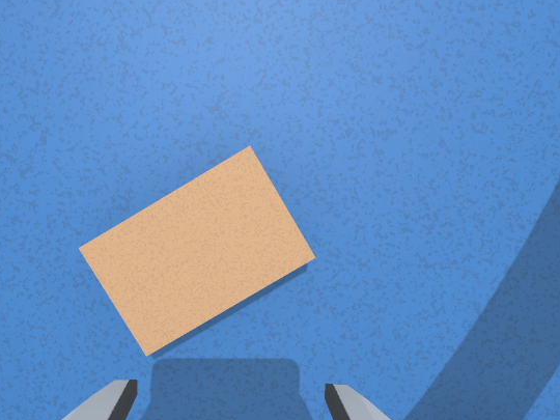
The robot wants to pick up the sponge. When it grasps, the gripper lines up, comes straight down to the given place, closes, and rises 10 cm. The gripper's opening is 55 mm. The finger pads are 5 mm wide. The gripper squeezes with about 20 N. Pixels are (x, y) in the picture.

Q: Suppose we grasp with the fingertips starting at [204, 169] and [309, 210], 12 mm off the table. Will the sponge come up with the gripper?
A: No.
